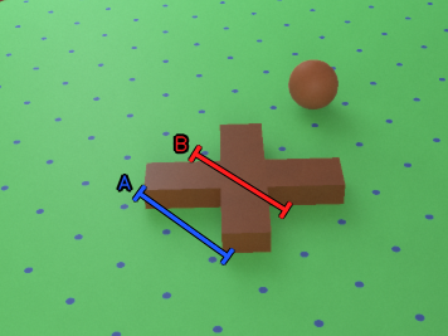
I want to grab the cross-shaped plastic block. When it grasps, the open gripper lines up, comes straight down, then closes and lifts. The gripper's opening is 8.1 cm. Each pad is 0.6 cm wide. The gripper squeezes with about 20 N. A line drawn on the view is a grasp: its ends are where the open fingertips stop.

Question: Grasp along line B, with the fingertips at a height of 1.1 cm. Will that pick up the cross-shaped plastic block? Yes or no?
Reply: Yes
